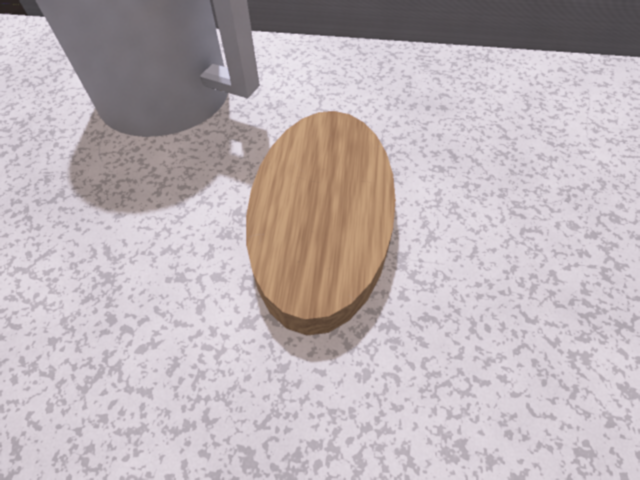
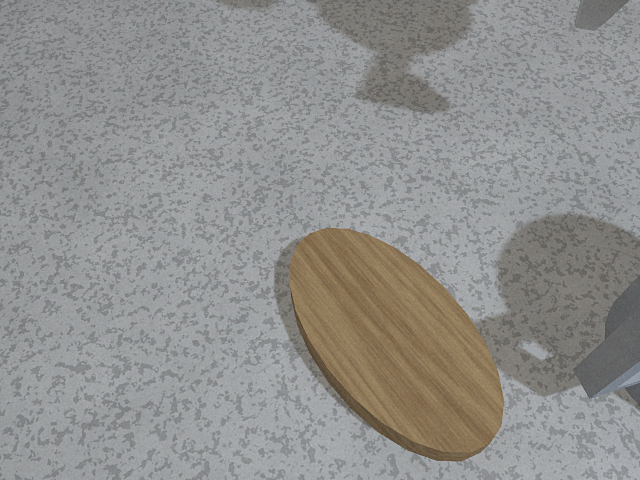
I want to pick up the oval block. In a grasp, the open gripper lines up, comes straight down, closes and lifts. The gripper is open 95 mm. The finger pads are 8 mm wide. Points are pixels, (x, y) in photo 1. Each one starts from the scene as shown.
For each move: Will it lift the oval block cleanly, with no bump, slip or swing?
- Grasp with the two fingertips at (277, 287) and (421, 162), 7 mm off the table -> No.
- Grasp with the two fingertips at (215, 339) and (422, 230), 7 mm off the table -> No.
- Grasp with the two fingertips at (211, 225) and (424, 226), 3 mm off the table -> Yes.
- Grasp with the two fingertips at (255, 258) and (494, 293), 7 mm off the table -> No.
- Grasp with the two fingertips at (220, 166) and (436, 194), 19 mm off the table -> No.
